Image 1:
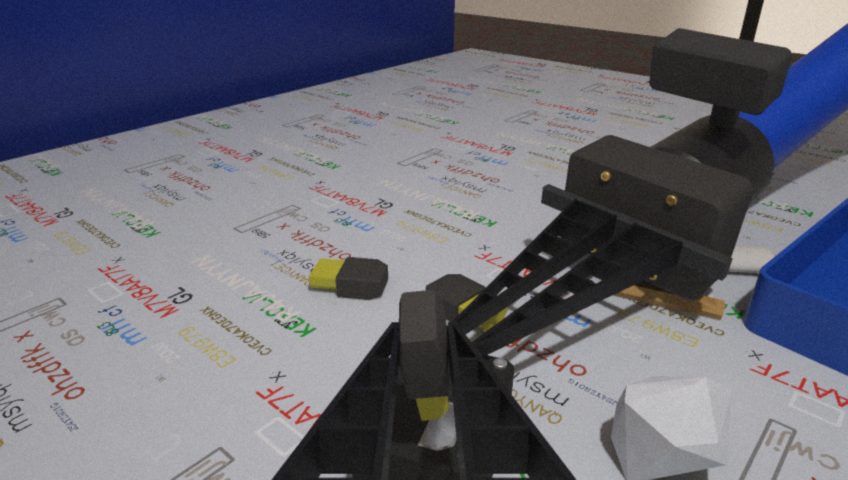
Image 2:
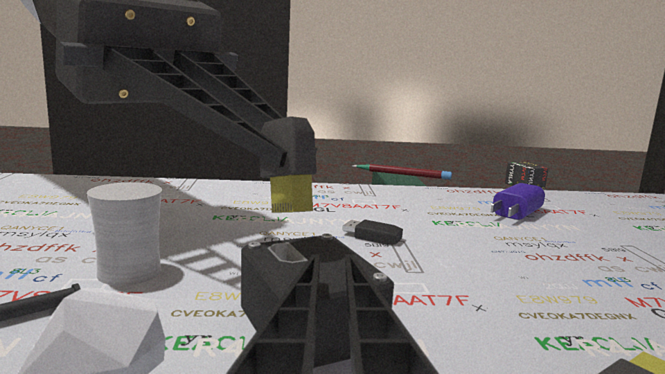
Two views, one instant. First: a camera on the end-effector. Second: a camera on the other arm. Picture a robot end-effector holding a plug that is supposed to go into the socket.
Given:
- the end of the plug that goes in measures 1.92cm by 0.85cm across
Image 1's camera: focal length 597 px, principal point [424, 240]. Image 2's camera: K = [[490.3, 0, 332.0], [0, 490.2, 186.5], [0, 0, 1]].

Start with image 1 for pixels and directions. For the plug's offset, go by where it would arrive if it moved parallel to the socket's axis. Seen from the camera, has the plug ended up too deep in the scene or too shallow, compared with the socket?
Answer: Too shallow
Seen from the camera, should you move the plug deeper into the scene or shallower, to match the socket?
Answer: Deeper
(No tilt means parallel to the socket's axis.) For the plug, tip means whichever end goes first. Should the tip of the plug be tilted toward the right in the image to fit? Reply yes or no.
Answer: no
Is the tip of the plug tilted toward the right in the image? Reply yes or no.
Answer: yes
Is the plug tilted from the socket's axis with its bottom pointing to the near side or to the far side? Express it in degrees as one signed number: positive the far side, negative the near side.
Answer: 16
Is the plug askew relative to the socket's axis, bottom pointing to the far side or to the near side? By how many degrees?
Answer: Far side, 16°
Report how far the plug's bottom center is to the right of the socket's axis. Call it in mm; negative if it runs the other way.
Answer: -3.3
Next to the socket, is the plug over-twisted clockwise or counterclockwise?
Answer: counterclockwise
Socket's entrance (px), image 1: [444, 425]
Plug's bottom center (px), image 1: [434, 392]
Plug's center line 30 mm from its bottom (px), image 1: [422, 334]
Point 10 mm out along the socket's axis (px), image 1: [445, 402]
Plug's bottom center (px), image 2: [289, 212]
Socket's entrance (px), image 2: [285, 252]
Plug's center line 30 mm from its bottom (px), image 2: [286, 140]
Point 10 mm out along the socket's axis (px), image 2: [286, 229]
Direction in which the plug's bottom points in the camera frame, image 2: [0.05, 1.00, -0.03]
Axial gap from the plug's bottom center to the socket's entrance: 16.4 mm
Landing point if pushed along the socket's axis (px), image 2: [288, 249]
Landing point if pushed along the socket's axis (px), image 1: [434, 430]
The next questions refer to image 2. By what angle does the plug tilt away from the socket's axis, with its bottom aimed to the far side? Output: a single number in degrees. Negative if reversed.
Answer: -16
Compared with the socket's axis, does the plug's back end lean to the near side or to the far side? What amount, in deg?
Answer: Far side, 16°
